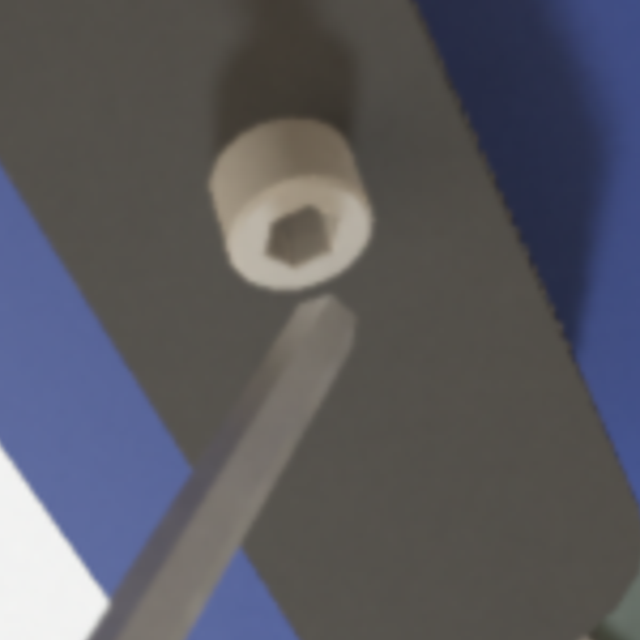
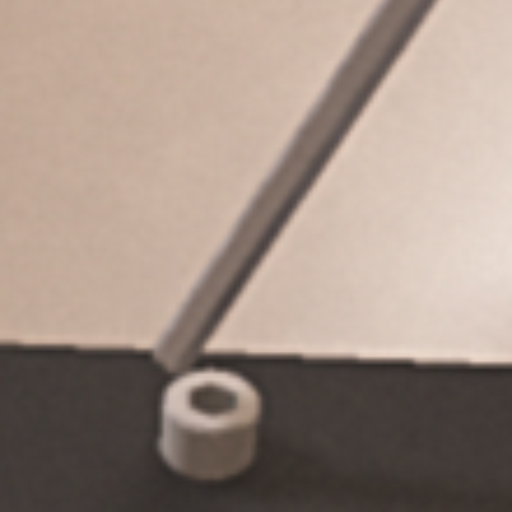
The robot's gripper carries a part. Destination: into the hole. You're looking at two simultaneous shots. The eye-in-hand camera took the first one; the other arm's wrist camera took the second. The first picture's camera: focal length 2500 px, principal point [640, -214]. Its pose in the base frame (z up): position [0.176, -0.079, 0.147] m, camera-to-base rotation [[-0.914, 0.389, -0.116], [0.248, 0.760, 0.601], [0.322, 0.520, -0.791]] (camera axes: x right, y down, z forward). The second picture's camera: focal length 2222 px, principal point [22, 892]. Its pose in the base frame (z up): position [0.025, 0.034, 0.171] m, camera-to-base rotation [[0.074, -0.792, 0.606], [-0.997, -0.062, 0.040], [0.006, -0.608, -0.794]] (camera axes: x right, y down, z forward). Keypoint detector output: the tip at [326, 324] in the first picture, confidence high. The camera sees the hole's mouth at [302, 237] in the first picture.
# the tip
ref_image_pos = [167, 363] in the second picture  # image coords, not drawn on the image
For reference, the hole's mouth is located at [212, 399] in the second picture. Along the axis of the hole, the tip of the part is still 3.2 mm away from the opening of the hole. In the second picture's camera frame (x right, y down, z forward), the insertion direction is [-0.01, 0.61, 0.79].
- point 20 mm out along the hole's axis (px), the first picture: [382, 482]
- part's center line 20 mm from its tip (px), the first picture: [238, 470]
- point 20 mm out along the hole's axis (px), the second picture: [229, 216]
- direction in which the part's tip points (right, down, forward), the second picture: [-0.51, 0.69, 0.51]
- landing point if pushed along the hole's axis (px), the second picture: [165, 391]
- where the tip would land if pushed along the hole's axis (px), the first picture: [314, 288]

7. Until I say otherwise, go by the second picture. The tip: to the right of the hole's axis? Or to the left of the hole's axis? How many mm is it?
left, 4.4 mm

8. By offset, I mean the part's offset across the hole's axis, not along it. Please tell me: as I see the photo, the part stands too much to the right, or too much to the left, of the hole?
Too much to the left

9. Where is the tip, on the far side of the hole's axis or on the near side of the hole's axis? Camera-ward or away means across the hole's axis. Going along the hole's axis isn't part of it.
far side

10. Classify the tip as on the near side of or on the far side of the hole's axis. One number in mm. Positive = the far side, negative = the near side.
0.6

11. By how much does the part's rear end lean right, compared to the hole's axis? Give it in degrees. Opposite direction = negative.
29

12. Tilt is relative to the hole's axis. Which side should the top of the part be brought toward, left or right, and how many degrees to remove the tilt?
Left, 29°

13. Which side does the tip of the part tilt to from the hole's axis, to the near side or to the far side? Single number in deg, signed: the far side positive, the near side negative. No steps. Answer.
-19
